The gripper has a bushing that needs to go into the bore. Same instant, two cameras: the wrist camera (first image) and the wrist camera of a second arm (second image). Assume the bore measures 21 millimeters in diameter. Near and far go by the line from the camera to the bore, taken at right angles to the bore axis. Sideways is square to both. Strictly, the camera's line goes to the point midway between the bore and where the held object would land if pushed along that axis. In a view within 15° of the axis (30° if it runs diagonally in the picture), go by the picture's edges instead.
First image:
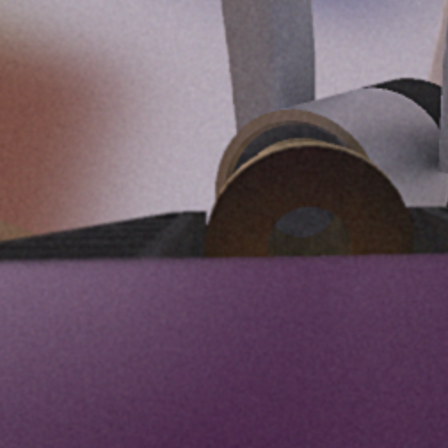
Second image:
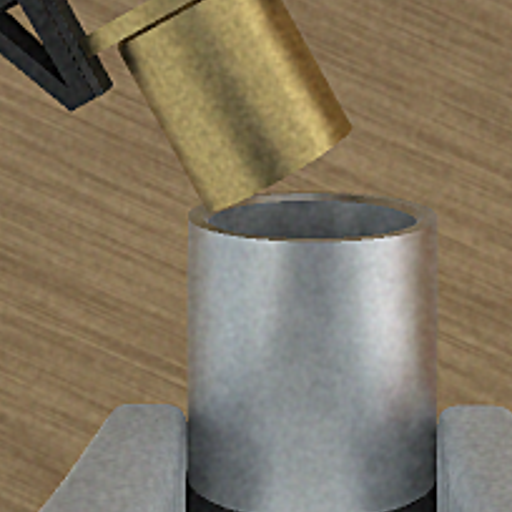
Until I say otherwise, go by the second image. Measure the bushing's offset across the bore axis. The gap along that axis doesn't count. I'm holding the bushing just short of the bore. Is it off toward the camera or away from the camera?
It's off toward the camera.
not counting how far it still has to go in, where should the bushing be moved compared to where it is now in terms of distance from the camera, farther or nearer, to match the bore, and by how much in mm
farther, 1.4 mm
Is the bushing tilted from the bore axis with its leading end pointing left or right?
right
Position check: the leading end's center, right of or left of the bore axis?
left
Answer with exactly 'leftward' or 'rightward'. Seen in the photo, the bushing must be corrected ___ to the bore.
rightward
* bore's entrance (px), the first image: (295, 203)
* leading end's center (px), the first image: (301, 202)
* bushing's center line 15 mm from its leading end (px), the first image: (306, 233)
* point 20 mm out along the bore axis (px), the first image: (217, 237)
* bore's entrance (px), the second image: (312, 214)
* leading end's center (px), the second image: (279, 167)
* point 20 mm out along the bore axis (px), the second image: (313, 16)
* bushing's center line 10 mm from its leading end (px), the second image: (231, 80)
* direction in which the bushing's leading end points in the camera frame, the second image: [0.49, 0.87, -0.04]
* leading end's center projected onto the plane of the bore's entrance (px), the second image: (279, 217)
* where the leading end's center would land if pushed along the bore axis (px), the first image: (318, 195)
